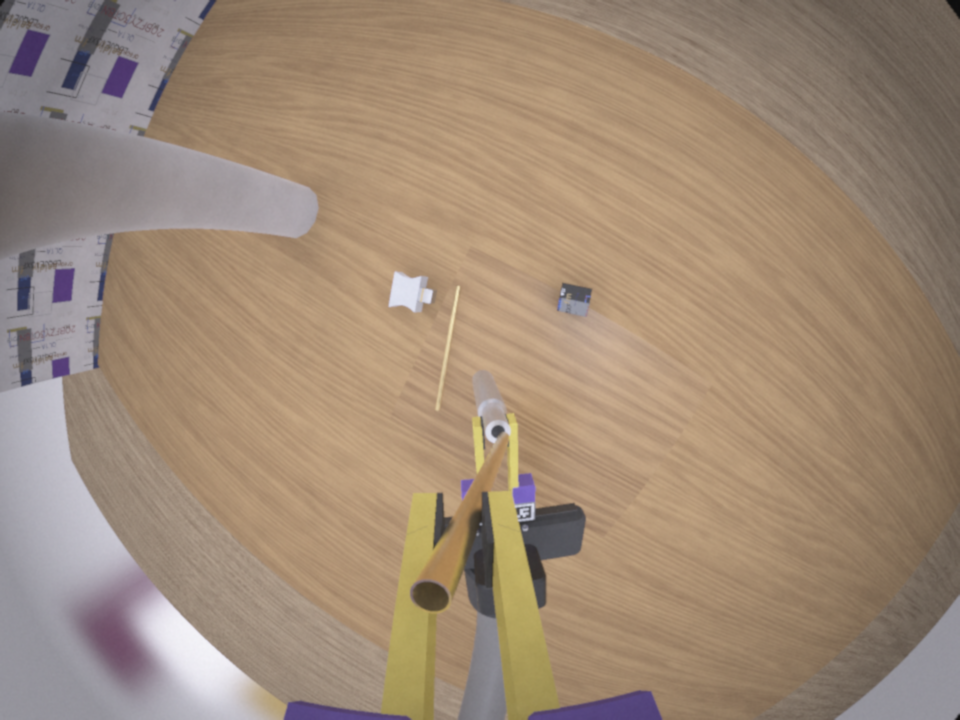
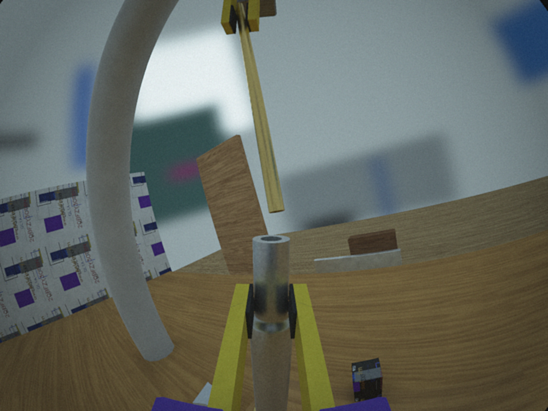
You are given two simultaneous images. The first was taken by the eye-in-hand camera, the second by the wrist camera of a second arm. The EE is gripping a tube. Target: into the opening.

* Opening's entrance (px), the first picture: (498, 431)
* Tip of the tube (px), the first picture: (503, 437)
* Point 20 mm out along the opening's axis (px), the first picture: (502, 446)
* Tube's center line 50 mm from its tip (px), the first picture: (494, 458)
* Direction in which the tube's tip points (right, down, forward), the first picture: [0.14, 0.04, 0.99]
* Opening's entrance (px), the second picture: (271, 238)
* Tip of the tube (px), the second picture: (276, 211)
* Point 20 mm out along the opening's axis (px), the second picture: (271, 182)
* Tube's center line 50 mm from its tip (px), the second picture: (256, 97)
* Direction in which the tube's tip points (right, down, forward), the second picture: [0.17, 0.97, -0.15]
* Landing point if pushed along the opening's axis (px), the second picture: (276, 238)
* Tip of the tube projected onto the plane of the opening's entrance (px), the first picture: (501, 430)
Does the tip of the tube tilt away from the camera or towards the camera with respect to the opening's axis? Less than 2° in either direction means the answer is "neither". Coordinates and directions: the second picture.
Towards
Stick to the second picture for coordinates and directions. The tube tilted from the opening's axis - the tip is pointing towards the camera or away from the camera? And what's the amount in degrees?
Towards, 13.4°
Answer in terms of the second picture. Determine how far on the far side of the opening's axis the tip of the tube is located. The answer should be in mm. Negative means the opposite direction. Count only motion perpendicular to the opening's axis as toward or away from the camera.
+0.4
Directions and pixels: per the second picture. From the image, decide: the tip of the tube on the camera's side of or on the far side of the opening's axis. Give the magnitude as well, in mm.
Far side, 0.4 mm
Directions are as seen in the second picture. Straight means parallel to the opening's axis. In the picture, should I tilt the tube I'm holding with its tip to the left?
Yes
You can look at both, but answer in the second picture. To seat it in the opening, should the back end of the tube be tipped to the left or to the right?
right
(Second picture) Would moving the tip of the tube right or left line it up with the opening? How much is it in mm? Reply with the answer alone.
Left, 2.0 mm
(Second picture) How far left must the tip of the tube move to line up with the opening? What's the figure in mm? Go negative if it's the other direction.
+2.0
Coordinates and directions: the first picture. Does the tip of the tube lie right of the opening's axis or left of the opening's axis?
Right
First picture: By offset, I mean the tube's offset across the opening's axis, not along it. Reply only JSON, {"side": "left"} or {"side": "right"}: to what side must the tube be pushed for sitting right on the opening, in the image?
{"side": "left"}
